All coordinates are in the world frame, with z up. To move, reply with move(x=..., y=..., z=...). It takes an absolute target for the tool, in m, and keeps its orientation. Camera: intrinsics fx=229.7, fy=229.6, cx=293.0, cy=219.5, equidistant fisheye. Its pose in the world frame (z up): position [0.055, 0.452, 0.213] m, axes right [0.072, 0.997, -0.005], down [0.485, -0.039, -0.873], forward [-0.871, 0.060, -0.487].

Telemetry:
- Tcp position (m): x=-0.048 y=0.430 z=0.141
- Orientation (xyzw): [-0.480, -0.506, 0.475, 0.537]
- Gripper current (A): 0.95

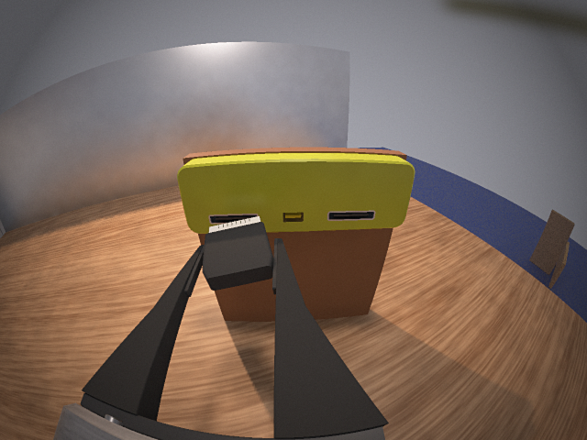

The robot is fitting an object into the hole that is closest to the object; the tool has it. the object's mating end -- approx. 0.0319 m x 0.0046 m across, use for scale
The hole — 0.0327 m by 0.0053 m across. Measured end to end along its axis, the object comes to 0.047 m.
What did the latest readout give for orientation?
[-0.480, -0.506, 0.475, 0.537]
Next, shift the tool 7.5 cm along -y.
move(x=-0.048, y=0.355, z=0.141)
